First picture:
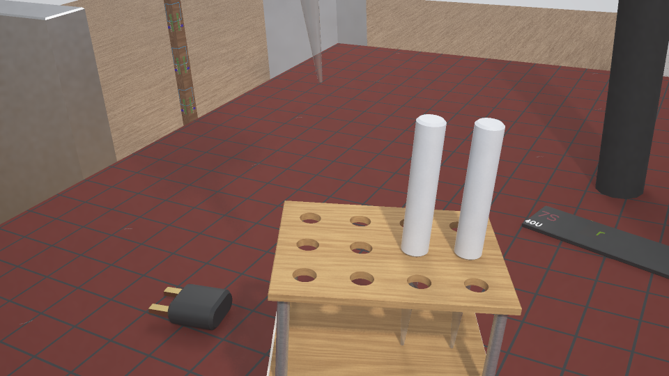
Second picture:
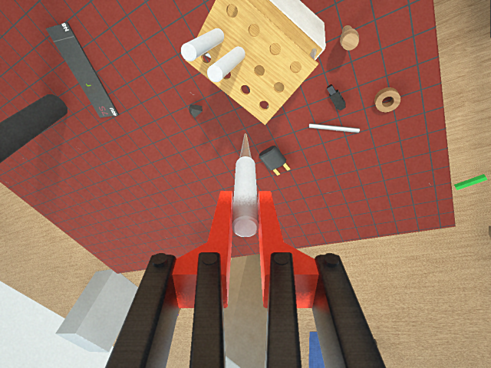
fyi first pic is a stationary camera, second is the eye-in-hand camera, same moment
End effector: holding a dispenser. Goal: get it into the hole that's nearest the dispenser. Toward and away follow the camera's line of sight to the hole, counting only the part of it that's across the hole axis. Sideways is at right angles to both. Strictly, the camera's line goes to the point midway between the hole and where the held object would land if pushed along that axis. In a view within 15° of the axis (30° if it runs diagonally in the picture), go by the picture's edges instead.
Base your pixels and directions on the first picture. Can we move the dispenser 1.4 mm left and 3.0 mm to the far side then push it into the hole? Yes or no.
No. Swing the dispenser's rear end 9° right and 15° to the far side, pivoting on its tip. Then make that move, and slide it straight in.
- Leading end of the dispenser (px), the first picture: [320, 81]
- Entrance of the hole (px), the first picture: [310, 218]
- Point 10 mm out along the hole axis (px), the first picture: [311, 198]
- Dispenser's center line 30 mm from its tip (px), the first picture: [311, 13]
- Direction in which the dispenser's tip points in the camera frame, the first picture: [0.10, 0.73, 0.67]
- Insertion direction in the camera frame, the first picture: [-0.06, 0.89, 0.46]
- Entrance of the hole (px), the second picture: [263, 105]
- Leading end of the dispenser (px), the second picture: [245, 134]
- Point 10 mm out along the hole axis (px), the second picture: [261, 109]
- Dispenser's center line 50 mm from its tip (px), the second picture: [245, 164]
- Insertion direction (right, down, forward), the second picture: [0.27, -0.60, 0.75]
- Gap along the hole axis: 64.9 mm
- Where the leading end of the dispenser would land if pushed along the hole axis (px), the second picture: [264, 102]
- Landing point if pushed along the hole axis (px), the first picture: [313, 221]
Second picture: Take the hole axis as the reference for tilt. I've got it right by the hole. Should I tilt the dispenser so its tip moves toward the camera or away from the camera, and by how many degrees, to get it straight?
Tip toward the camera, 14°
